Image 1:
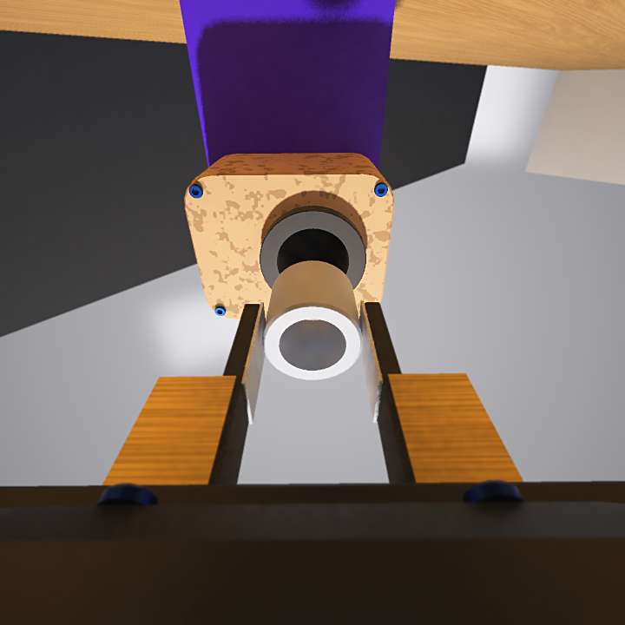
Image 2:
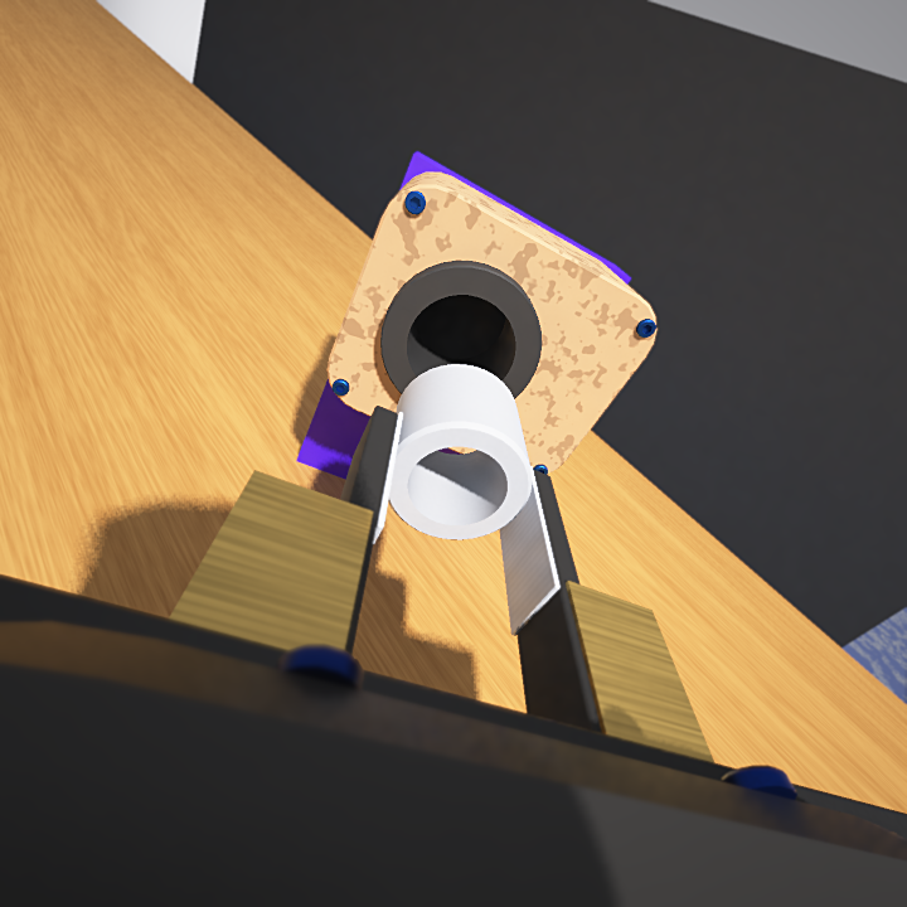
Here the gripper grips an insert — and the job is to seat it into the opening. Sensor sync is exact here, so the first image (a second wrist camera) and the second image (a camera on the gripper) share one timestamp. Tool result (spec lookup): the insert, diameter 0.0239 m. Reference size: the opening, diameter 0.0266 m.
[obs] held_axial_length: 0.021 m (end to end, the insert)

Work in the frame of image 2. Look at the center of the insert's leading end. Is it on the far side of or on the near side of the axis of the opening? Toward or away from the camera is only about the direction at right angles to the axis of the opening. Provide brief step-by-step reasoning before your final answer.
Image 2: leading end at x=456, y=420, opening at x=461, y=350
Image 1: leading end at x=312, y=298, opening at x=312, y=263
Let g be the gap along the axis, d the offset away from image 2's camera, and s the offset to the right in image 2
s ≈ -1.4 mm
In image 2 it looks 13.6 mm out along the axis: 0.37 g + 0.93 d + 0.01 s = 13.6
In image 1 it looks 10.0 mm out along the axis: 0.44 g - 0.79 d + 0.43 s = 10.0
Solving: g = 29.4 mm, d = 2.9 mm
Answer: Far side
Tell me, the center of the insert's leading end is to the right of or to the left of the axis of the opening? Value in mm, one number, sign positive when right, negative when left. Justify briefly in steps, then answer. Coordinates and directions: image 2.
Leading end at x=456, y=420, opening at x=461, y=350
Gap along the axis ≈ 29.1 mm
Pushed straight in, it lands at x=455, y=361
Its miss has a component of 5.8 px left
Scale that way ≈ 4.08 px/mm
Offset = 5.8 / 4.08 = 1.4 mm
Answer: -1.4
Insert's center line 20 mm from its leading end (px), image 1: x=312, y=342
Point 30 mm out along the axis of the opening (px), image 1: x=313, y=309
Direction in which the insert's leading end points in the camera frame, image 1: [0.00, -0.57, 0.82]
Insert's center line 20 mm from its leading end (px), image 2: x=457, y=483
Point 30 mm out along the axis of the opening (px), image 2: x=463, y=409
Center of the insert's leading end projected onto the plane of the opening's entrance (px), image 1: x=312, y=255
